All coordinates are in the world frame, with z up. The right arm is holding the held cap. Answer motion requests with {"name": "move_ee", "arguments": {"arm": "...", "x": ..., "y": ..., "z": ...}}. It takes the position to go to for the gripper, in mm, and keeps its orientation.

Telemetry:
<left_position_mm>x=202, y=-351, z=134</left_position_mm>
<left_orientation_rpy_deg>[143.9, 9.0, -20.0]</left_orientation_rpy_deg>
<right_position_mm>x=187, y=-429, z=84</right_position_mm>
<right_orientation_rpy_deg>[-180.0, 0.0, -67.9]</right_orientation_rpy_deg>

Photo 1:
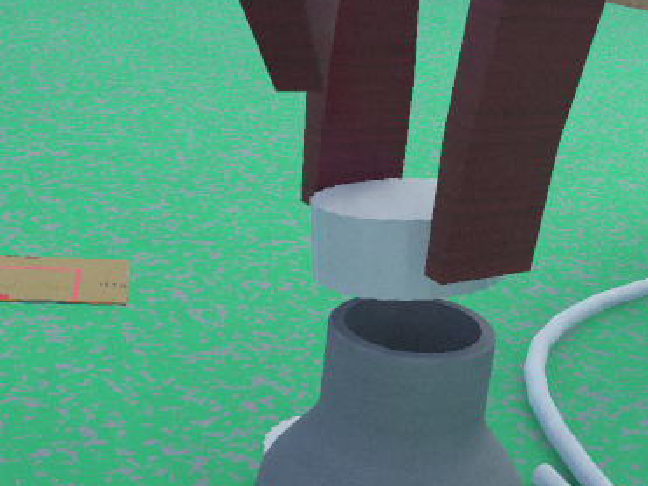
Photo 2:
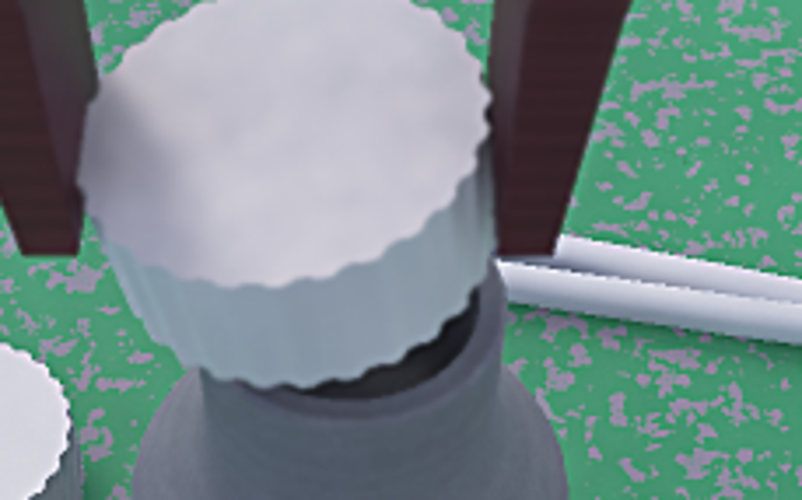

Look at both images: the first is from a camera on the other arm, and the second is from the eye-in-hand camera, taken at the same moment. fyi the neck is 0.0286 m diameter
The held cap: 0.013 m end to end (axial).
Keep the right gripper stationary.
{"name": "move_ee", "arguments": {"arm": "right", "x": 187, "y": -429, "z": 84}}

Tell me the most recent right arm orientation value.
[-180.0, 0.0, -67.9]
